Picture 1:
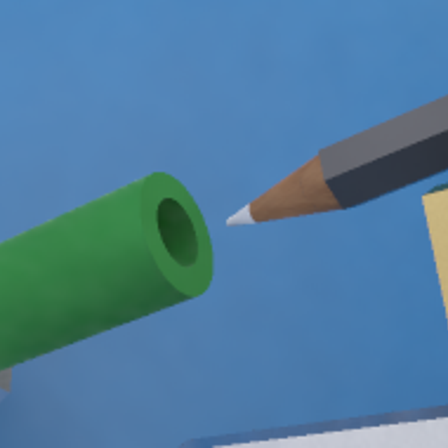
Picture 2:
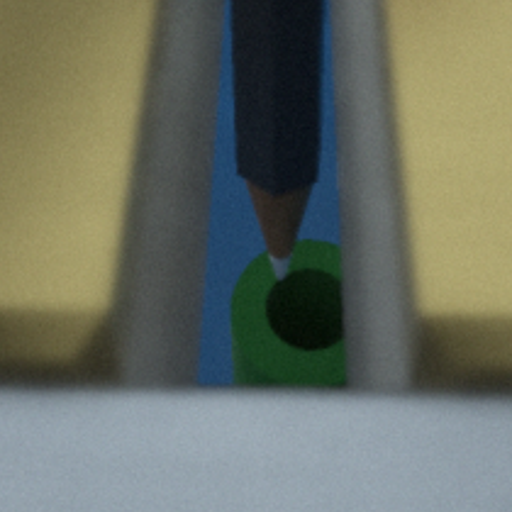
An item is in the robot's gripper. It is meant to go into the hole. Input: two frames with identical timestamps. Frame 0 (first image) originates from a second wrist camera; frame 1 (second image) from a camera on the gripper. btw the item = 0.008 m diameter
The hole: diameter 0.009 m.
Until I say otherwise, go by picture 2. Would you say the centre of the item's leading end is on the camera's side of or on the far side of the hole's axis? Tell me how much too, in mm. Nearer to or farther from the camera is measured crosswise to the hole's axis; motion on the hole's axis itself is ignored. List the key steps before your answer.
Picture 2: leading end at (280, 275), hole at (309, 308)
Picture 1: leading end at (227, 223), hole at (177, 231)
Let g be the gap along the axis, d the offset away from picture 2's camera, and s the offset to the right in picture 2
s ≈ -2.9 mm
In picture 2 it looks 2.7 mm out along the axis: 0.56 g + 0.83 d + 0.02 s = 2.7
In picture 1 it looks 6.1 mm out along the axis: 0.86 g + 0.25 d + 0.44 s = 6.1
Solving: g = 9.5 mm, d = -3.1 mm
Final answer: camera's side, 3.1 mm

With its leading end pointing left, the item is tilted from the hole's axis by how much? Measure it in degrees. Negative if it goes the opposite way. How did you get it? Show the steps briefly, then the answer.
Leading end at (280, 275)
30 mm back along its center line: (279, 29)
If it were straight, that would be at (279, 29)
The difference has a component of 0.0 px right
At about 12.67 px/mm, that's 0.0 / 12.67 = 0.0 mm
Its back end leans asin(0.0 / 30) = 0° that way
Final answer: 0

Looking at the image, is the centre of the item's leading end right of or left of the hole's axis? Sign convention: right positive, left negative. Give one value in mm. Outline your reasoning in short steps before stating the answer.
Leading end at (280, 275), hole at (309, 308)
Gap along the axis ≈ 9.5 mm
Pushed straight in, it lands at (280, 337)
Its miss has a component of 28.9 px left
Scale that way ≈ 10.0 px/mm
Offset = 28.9 / 10.0 = 2.9 mm
Final answer: -2.9
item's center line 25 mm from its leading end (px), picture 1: (410, 148)
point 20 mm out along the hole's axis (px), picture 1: (307, 177)
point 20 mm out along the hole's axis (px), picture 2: (312, 170)
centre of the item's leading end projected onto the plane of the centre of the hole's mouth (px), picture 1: (167, 248)

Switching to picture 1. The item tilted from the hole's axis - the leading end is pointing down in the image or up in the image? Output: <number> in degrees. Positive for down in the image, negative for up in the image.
0
